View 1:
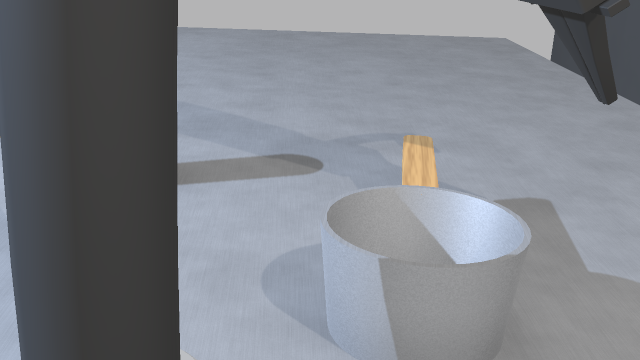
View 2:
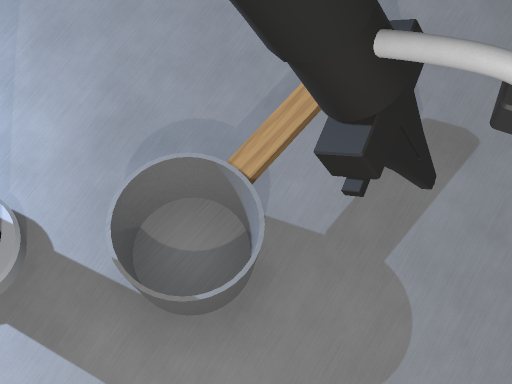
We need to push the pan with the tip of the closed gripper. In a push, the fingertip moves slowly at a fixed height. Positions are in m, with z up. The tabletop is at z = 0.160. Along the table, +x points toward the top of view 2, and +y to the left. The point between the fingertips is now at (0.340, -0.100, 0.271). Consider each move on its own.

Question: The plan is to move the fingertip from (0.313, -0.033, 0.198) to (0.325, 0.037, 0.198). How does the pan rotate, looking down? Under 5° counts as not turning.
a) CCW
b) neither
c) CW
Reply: c

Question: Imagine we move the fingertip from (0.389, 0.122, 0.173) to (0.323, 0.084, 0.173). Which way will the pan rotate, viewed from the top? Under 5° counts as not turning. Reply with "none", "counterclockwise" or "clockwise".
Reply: counterclockwise

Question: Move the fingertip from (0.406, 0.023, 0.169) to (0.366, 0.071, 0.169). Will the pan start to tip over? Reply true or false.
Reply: false

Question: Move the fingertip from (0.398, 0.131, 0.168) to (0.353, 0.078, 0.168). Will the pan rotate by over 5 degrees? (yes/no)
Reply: no

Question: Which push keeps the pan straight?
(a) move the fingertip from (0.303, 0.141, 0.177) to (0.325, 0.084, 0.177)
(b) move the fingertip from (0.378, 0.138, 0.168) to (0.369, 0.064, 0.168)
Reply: (a)

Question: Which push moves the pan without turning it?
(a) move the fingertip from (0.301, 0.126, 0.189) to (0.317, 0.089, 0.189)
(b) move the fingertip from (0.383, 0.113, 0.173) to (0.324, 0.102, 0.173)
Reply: (a)

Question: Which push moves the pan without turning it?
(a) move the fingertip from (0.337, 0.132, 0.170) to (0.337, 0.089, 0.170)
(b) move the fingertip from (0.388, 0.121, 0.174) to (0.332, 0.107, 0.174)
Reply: (a)

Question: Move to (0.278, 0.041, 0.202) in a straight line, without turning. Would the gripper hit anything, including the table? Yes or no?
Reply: Yes

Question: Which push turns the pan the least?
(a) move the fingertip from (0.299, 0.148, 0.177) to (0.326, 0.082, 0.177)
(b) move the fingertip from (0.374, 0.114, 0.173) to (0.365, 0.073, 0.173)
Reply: (a)
